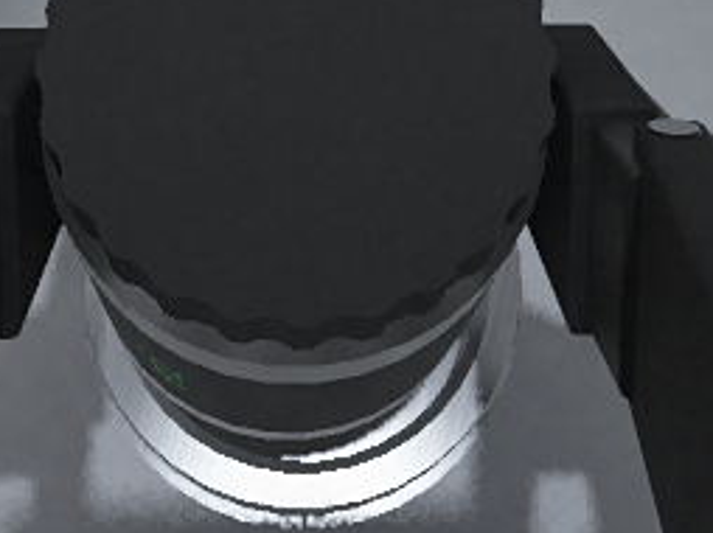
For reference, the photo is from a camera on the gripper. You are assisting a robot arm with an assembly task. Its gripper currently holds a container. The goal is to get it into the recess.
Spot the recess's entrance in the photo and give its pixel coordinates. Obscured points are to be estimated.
(302, 273)
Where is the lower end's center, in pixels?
(287, 242)
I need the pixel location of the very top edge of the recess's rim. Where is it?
(301, 104)
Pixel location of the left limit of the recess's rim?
(127, 273)
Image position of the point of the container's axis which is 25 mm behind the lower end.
(290, 197)
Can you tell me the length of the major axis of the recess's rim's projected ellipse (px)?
356
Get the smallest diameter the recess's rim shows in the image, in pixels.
349
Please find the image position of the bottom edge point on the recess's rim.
(302, 460)
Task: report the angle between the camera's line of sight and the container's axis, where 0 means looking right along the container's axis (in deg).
13
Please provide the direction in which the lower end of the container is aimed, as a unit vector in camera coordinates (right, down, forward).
[-0.01, 0.45, 0.89]
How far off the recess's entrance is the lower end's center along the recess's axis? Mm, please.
Hard to tell from nearly end-on: about 11 to 37 mm. A side view would settle it.
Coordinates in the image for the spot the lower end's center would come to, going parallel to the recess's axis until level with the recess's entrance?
(288, 272)
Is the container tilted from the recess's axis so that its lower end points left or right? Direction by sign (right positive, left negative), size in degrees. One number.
-1
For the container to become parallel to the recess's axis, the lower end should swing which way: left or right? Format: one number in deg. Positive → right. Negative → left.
+1
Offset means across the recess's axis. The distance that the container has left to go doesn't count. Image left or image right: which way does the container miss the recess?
Image left
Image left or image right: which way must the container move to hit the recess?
Image right
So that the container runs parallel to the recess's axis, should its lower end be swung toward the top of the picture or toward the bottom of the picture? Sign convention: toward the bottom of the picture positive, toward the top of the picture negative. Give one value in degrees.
-2
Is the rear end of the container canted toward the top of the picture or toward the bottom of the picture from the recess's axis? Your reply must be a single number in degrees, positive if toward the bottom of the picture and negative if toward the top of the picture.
-2
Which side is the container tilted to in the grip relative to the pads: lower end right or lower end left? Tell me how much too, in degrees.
1° left
